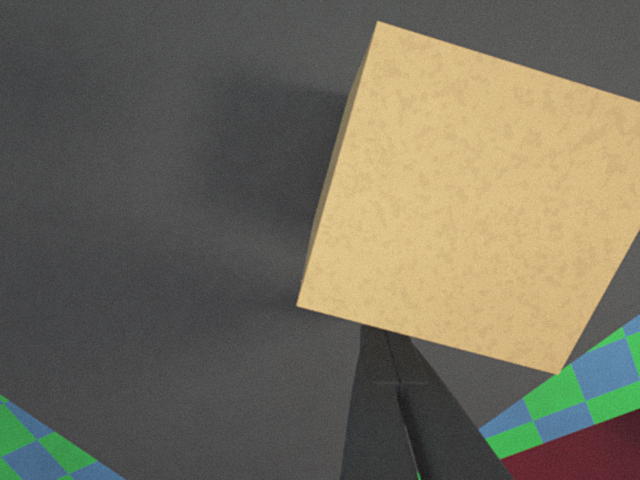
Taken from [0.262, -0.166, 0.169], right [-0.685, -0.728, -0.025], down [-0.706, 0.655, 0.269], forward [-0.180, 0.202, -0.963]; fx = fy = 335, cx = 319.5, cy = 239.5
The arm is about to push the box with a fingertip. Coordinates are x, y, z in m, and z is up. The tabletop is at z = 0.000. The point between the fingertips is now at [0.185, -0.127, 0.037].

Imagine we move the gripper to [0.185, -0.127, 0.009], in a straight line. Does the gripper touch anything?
No

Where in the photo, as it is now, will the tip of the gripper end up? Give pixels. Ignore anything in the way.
[374, 312]

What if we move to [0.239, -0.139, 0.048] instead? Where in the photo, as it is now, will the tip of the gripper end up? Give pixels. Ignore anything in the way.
[318, 244]

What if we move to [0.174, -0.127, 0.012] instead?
[388, 328]

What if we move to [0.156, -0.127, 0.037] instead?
[422, 382]
